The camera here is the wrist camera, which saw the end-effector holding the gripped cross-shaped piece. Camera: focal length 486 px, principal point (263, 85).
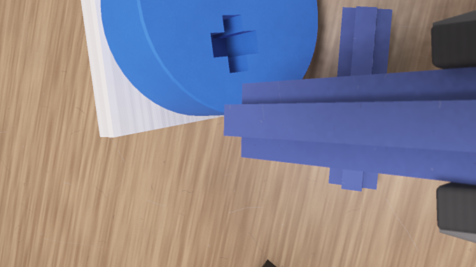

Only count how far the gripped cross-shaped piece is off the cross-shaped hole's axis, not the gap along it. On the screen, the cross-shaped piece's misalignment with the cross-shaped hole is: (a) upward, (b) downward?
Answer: (b) downward
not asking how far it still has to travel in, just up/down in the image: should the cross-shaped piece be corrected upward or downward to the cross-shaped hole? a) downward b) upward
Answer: b
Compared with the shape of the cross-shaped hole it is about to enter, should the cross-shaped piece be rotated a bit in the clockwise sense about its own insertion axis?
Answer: No
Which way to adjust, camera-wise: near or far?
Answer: Far.
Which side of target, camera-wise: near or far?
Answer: Near.
